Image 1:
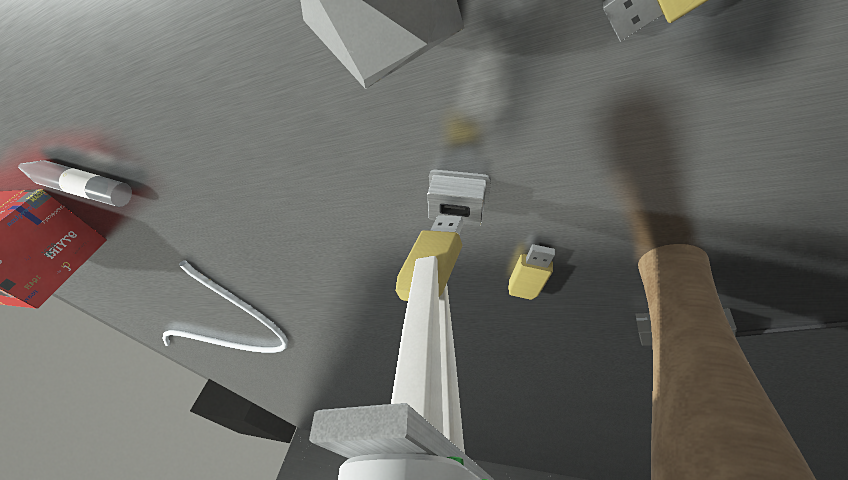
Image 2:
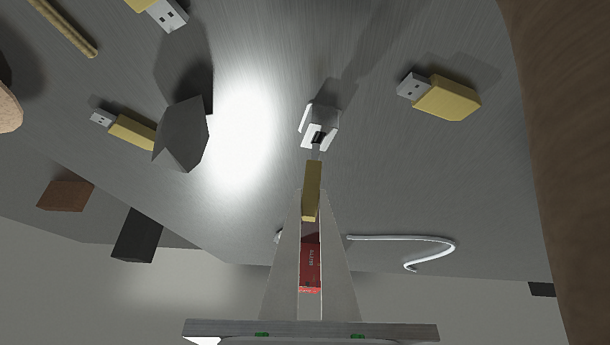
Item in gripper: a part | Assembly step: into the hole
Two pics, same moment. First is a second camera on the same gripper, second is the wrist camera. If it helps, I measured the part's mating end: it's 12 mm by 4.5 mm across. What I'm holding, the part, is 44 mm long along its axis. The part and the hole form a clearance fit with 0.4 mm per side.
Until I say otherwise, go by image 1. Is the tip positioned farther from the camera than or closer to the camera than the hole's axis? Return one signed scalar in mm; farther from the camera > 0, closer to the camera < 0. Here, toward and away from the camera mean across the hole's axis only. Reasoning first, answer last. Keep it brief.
Image 1: tip at (450, 219), hole at (454, 210)
Image 2: tip at (316, 147), hole at (318, 138)
Let g be the gap along the axis, d the offset away from image 1's camera, and s the offset to the right in image 1
s ≈ -0.7 mm
In image 1 it looks 4.3 mm out along the axis: 0.71 g + 0.7 d = 4.3
In image 2 it looks -0.8 mm across the axis (right is positive): 0.92 d + 0.4 s = -0.8
Solving: g = 6.6 mm, d = -0.6 mm
Answer: -0.6
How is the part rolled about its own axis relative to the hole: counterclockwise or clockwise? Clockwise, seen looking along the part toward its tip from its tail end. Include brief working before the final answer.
Across its tip, its midline runs from (439, 218) to (463, 219)
Matched to the hole, that would run from (438, 216) to (463, 222)
So it's rolled about 15° counterclockwise
Answer: counterclockwise
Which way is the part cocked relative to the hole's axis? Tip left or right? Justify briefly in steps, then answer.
Tip at (450, 219)
20 mm back along its center line: (435, 251)
If it were straight, that would be at (442, 253)
The difference has a component of 7.4 px left
At about 2.37 px/mm, that's 7.4 / 2.37 = 3.1 mm
Its tail end leans asin(3.1 / 20) = 9° that way, so its tip points right
Answer: right
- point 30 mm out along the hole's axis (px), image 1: (442, 260)
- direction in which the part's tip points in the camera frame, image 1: [0.37, -0.71, 0.60]
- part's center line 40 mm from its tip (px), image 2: (309, 212)
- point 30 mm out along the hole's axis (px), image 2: (315, 181)
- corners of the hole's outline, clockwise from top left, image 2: (316, 131), (325, 133), (319, 144), (311, 143)
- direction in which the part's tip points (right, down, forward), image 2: [0.11, -0.93, 0.35]
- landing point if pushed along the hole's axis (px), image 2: (316, 138)
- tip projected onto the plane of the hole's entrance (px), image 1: (453, 209)
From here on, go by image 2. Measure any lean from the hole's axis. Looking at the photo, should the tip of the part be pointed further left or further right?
It should be pointed further left.
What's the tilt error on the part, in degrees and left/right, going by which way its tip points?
3° right
